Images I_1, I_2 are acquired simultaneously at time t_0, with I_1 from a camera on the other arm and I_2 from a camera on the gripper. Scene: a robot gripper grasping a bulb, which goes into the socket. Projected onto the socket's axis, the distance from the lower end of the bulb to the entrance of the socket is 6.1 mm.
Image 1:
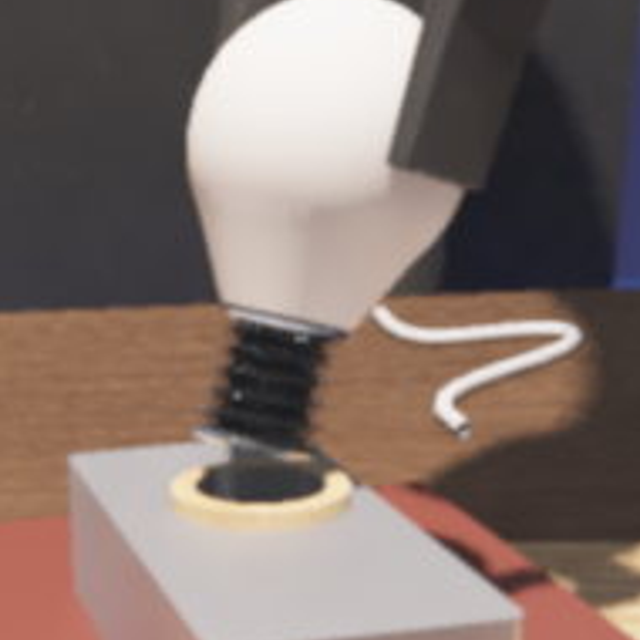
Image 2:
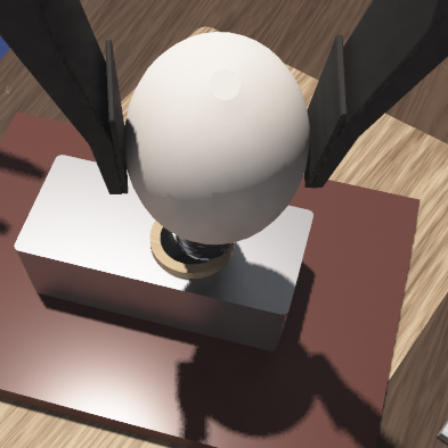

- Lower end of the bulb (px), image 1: x=254, y=447
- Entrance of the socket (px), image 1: x=260, y=484
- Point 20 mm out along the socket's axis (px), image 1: x=261, y=384
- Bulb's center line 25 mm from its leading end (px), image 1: x=285, y=321
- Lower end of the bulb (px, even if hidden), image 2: x=204, y=230
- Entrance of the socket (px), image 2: x=192, y=237
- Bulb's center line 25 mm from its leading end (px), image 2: x=208, y=200
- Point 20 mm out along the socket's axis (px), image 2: x=192, y=201
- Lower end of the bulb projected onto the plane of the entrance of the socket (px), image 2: x=204, y=240
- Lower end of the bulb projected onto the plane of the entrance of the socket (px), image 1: x=253, y=477

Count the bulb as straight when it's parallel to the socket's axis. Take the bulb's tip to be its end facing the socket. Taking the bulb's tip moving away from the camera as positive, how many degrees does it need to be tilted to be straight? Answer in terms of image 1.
12°

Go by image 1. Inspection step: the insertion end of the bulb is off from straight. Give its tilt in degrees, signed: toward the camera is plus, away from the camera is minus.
12°

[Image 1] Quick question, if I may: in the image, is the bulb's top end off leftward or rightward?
It is off 13° rightward.

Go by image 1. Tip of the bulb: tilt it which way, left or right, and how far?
13° to the right

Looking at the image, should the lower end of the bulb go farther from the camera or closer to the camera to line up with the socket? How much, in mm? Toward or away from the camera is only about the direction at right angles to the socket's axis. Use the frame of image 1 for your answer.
5 mm closer

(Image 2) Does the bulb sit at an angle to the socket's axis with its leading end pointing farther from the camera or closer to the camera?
Farther

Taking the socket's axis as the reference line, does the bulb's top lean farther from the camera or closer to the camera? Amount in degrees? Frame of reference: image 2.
17 degrees closer

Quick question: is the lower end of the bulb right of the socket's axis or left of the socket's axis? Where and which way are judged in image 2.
Right
